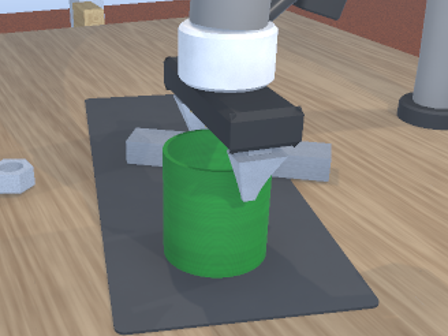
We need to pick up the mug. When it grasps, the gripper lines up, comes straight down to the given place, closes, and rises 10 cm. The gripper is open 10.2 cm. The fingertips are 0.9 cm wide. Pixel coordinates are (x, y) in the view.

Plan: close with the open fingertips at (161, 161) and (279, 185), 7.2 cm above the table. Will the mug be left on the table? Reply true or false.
false
